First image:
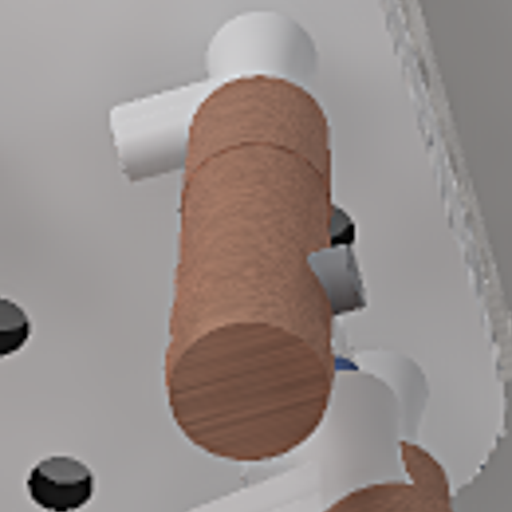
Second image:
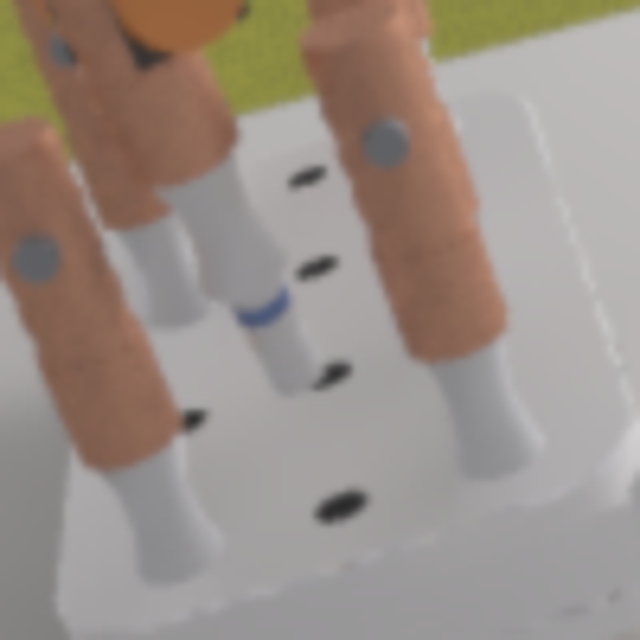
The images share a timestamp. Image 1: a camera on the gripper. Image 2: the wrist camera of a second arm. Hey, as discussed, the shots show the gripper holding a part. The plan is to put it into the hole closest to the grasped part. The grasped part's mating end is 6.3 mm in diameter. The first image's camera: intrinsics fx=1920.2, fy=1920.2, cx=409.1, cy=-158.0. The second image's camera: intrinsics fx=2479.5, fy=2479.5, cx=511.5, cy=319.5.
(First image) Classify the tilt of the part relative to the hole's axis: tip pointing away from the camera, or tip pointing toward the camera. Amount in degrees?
0°
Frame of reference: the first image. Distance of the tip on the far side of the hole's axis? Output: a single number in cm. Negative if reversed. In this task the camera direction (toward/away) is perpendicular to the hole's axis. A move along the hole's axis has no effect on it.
-0.02
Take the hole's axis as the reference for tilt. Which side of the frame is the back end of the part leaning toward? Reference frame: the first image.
Right
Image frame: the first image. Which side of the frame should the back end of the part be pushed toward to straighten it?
Left
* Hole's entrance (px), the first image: [321, 233]
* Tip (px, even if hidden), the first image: [305, 324]
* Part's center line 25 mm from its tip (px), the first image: [361, 493]
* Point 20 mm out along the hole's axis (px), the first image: [324, 345]
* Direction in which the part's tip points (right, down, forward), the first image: [-0.23, -0.30, 0.93]
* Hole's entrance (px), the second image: [341, 506]
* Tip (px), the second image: [298, 377]
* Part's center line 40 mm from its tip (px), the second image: [156, 94]
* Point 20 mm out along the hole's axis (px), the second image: [283, 361]
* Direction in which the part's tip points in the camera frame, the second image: [0.32, 0.75, 0.58]
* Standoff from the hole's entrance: 1.67 cm
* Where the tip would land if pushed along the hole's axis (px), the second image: [345, 498]
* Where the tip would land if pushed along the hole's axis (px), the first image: [304, 232]
